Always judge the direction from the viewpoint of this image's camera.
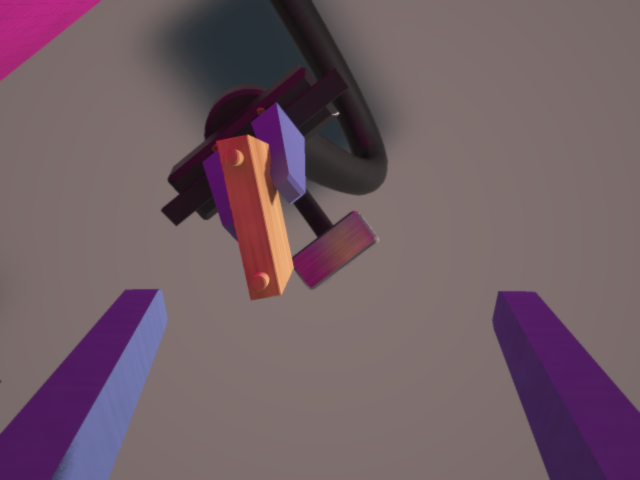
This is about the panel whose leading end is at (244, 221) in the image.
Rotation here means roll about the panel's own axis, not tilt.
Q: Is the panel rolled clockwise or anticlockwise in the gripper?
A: Clockwise
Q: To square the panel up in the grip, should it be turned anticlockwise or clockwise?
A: Anticlockwise
